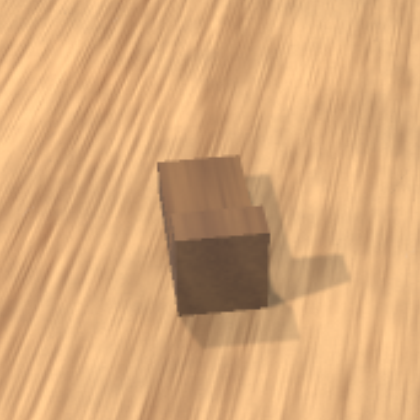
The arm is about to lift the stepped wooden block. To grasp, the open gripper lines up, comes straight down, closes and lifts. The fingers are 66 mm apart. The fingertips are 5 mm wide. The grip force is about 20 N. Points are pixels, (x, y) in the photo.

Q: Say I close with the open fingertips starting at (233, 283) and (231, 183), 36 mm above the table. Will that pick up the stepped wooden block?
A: Yes.
